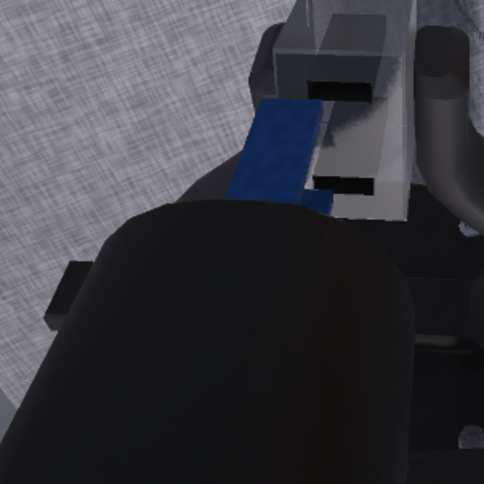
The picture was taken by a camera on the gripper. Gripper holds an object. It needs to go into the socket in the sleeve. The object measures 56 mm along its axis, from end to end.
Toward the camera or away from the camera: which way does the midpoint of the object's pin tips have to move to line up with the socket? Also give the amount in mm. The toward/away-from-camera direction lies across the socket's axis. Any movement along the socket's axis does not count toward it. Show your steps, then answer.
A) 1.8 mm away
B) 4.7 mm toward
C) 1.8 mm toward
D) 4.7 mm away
Leading end at [299, 148], socket at [341, 139]
Gap along the axis ≈ 5.9 mm
Pushed straight in, it lands at [310, 117]
Its miss has a component of 13.1 px toward the camera
Scale that way ≈ 7.37 px/mm
Offset = 13.1 / 7.37 = 1.8 mm
=> A
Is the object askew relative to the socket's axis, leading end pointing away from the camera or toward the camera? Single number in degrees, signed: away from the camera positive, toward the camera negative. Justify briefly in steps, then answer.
Leading end at [299, 148]
30 mm back along its center line: [215, 462]
If it were straight, that would be at [206, 420]
The difference has a component of 42.8 px away from the camera
At about 10.18 px/mm, that's 42.8 / 10.18 = 4.2 mm
Its tail end leans asin(4.2 / 30) = 8° that way, so its leading end points toward the camera
=> -8
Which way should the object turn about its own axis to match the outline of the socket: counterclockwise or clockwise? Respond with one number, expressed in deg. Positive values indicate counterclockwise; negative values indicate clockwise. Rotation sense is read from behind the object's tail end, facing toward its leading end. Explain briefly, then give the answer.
Across its leading end, its midline runs from [270, 148] to [328, 149]
Matched to the socket, that would run from [270, 147] to [328, 149]
So it's rolled about 1° counterclockwise
=> -1
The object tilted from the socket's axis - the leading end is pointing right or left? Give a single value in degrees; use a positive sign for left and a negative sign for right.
3
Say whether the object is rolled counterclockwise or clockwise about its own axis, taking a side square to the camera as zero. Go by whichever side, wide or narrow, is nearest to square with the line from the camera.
counterclockwise
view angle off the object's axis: 46 degrees
